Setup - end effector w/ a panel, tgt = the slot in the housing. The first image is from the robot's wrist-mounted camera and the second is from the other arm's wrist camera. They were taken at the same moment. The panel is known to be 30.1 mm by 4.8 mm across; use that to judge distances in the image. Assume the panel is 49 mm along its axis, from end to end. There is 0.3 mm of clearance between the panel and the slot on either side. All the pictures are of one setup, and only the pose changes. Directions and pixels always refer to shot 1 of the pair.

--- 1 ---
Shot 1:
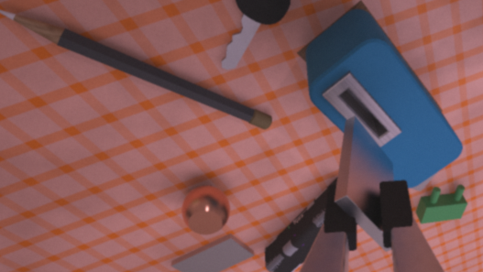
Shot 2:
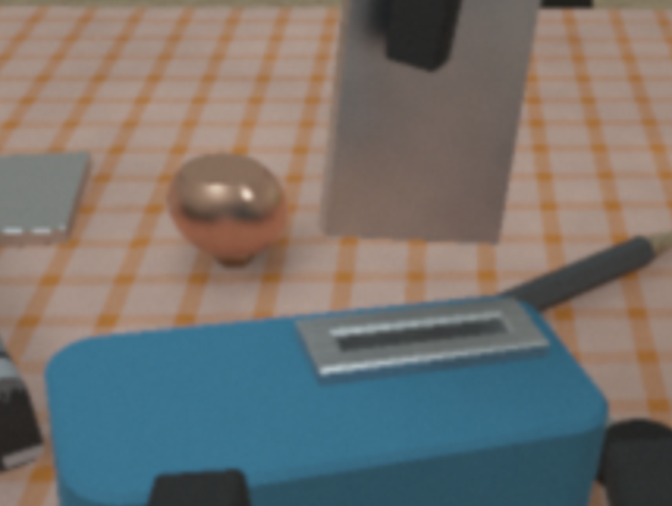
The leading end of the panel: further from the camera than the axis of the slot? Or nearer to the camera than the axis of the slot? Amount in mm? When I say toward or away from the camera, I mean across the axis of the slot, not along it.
4 mm further
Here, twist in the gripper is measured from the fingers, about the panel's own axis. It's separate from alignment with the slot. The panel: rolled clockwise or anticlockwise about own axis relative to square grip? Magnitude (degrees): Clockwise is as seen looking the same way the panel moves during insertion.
30.4 deg anticlockwise
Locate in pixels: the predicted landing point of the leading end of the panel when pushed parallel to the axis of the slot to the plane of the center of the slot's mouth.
[364, 122]

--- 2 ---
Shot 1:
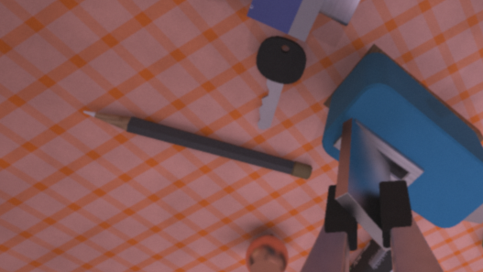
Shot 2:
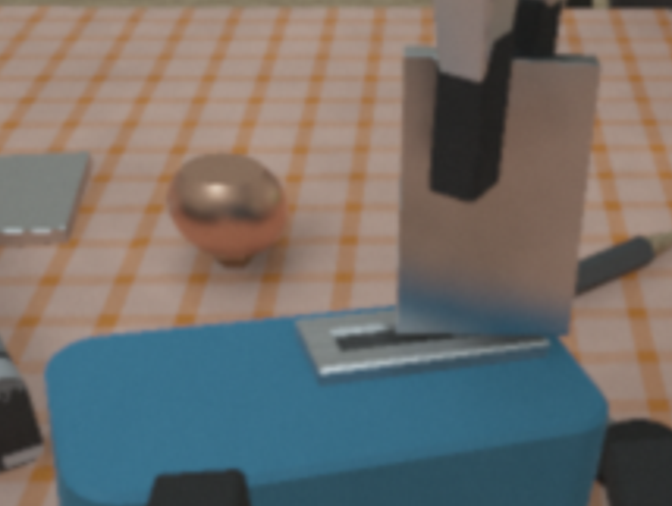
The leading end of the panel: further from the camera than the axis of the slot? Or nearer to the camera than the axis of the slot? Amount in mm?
8 mm nearer
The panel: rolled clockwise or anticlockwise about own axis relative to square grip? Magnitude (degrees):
29.5 deg anticlockwise
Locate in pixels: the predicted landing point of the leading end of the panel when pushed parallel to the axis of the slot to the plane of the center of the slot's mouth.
[367, 144]
